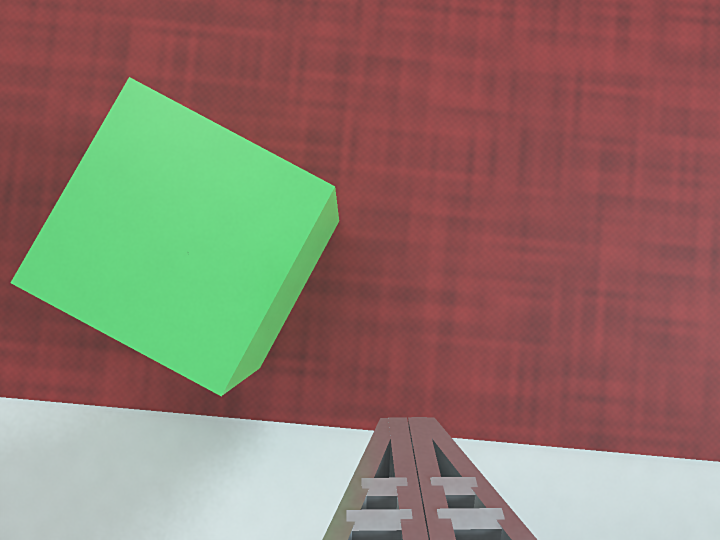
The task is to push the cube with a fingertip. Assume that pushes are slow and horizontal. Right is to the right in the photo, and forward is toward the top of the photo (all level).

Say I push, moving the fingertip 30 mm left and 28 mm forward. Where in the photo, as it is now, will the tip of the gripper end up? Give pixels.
(239, 289)

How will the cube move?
It slides along with almost no turn.

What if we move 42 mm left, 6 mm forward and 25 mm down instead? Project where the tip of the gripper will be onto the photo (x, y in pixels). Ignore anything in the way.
(205, 391)

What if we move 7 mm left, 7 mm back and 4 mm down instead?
(366, 481)

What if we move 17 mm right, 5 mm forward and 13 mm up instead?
(521, 435)

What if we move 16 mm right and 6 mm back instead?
(496, 481)
